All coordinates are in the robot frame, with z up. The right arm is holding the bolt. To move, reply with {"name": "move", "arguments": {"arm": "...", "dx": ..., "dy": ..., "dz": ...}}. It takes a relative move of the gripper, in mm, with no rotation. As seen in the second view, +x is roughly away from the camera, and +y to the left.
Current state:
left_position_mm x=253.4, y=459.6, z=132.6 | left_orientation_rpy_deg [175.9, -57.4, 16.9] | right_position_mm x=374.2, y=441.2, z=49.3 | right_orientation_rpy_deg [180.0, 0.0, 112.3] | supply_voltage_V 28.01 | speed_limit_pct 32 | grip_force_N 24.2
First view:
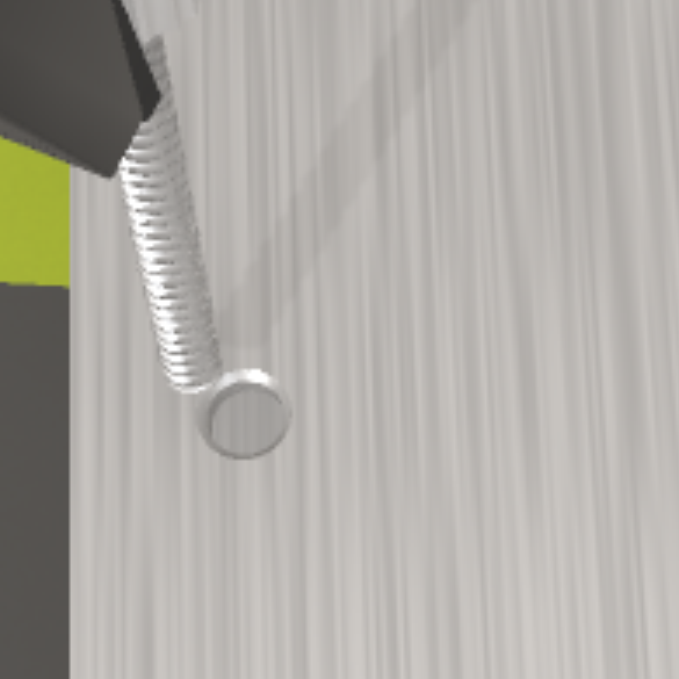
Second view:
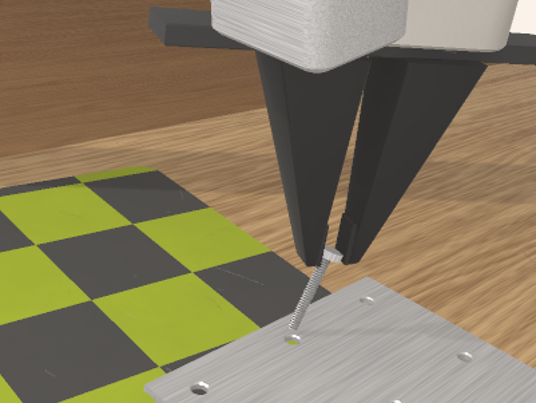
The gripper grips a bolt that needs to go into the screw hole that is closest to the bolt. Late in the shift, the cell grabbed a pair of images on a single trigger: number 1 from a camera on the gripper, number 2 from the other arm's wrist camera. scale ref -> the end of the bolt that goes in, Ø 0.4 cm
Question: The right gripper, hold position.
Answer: {"name": "move", "arguments": {"arm": "right", "dx": 0.0, "dy": 0.0, "dz": 0.0}}
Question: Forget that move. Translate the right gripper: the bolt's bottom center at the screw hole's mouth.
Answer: {"name": "move", "arguments": {"arm": "right", "dx": -3.5, "dy": -0.7, "dz": -2.2}}
